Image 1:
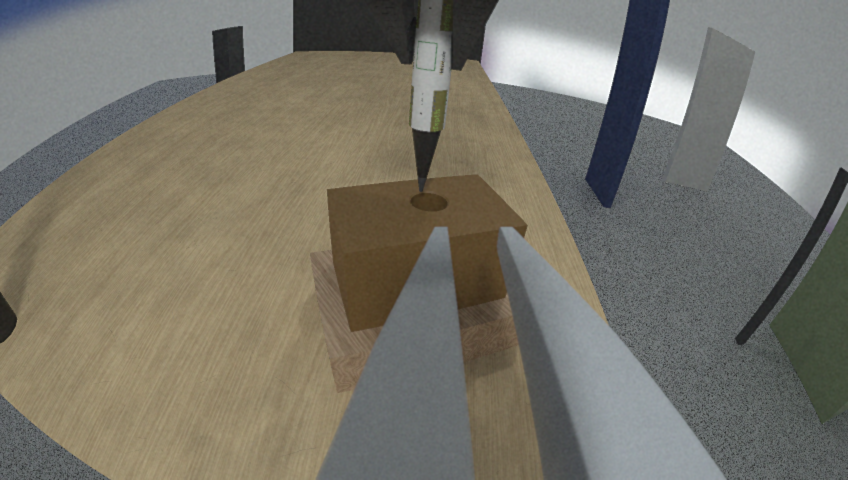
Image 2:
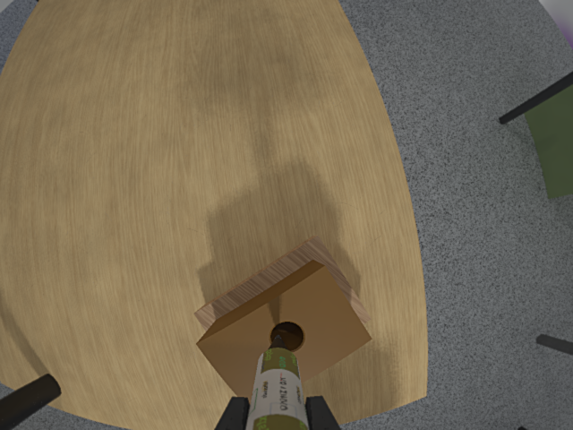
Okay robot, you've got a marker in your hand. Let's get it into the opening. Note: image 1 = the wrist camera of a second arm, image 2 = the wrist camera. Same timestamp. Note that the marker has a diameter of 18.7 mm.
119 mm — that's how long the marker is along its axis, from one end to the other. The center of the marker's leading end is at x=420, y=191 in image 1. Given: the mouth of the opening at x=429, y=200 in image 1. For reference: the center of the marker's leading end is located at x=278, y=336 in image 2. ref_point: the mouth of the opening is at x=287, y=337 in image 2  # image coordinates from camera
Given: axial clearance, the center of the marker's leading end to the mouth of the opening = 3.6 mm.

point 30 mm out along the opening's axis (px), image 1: x=434, y=151
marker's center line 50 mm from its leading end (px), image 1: x=428, y=105
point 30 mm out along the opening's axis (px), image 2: x=289, y=357
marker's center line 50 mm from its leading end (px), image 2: x=277, y=375
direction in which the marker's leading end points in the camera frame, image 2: [-0.01, 0.10, 0.99]
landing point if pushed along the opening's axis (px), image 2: x=278, y=334
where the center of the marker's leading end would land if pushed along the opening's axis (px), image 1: x=420, y=196
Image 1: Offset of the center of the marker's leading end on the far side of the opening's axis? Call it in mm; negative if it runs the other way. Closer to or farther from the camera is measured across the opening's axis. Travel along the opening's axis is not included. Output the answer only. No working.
3.2
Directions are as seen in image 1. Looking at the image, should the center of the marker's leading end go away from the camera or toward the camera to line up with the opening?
toward
